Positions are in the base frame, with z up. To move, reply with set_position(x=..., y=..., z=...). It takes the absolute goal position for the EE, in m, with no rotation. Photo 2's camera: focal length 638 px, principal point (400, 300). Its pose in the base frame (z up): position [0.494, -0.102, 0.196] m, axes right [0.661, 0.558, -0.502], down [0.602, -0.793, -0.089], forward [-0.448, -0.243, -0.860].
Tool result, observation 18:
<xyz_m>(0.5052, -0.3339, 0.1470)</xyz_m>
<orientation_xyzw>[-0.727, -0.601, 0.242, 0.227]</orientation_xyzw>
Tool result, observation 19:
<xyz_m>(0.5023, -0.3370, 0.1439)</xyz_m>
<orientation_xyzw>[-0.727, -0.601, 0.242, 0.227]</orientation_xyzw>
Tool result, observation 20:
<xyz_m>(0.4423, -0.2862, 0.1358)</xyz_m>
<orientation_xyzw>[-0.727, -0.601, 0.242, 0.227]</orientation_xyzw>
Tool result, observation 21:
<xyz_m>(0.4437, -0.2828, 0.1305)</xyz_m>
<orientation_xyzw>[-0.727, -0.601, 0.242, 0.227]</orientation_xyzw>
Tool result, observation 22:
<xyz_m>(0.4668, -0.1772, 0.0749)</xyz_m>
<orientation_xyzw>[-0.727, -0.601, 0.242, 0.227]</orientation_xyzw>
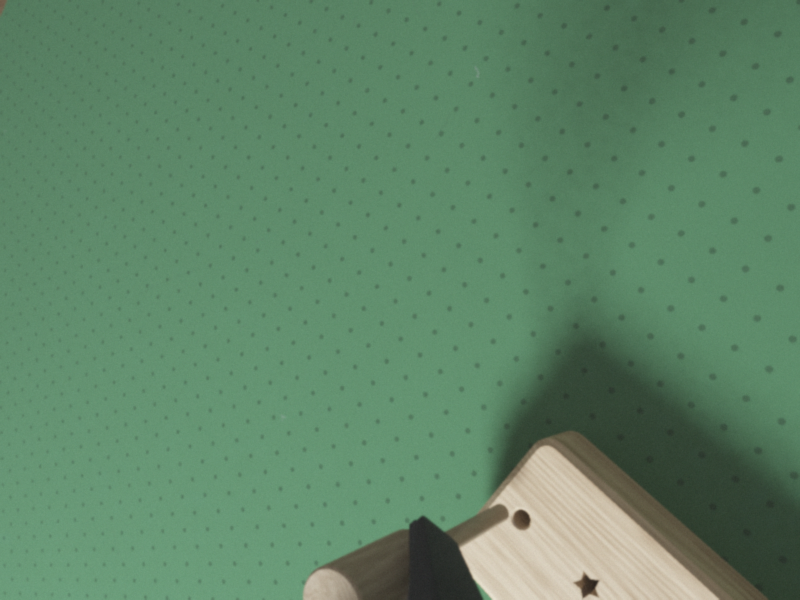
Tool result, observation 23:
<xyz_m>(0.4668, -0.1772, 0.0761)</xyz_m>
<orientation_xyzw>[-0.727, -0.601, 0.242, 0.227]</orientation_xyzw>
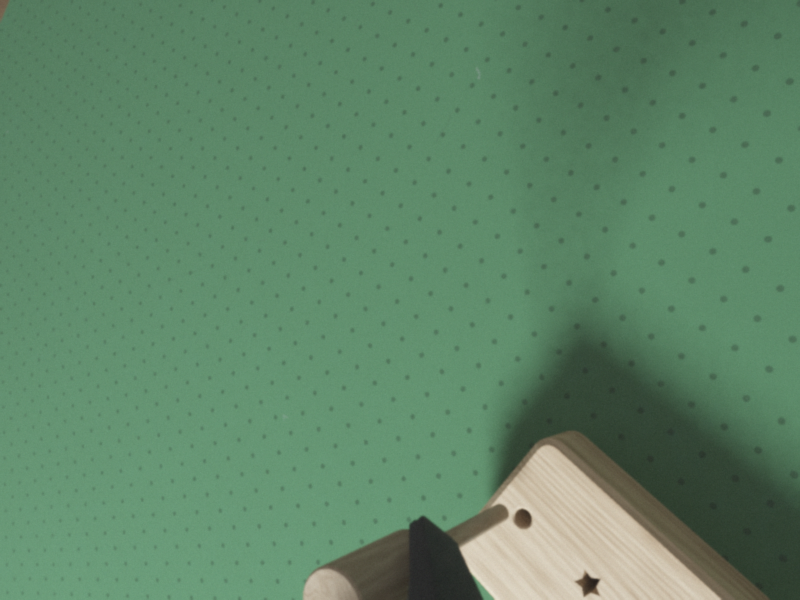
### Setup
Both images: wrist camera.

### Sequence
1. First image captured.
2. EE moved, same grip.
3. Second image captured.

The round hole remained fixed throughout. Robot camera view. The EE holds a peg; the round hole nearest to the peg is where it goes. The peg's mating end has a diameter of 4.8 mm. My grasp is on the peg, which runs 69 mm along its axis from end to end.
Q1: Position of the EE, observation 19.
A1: (0.5023, -0.3370, 0.1439)

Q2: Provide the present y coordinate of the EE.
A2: -0.1772 m

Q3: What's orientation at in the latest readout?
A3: [-0.727, -0.601, 0.242, 0.227]
